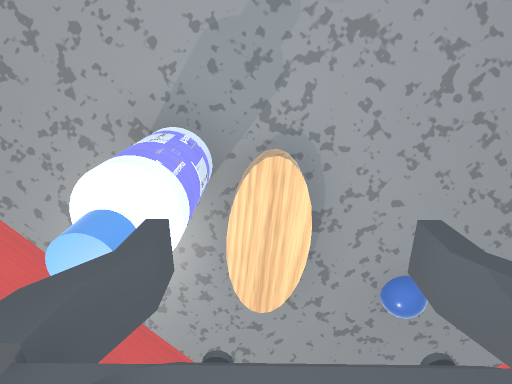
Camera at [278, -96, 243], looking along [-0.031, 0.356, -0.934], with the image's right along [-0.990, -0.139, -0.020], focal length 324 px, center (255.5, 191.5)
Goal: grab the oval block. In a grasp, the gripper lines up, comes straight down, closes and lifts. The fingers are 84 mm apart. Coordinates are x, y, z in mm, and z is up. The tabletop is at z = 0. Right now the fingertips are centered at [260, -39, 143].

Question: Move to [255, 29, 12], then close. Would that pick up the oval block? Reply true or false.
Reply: true

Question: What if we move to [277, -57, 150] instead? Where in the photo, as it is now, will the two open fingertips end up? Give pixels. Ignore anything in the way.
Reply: [112, 201] and [384, 201]

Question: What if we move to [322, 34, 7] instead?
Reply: [134, 228] and [237, 228]

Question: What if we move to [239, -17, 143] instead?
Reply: [223, 303] and [448, 305]

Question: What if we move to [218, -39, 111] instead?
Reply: [282, 220] and [471, 221]

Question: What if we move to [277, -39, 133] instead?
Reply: [133, 226] and [356, 227]

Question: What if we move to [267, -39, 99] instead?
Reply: [179, 196] and [356, 197]

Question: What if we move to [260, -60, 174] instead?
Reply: [142, 238] and [494, 240]

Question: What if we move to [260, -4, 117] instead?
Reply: [181, 282] and [363, 283]
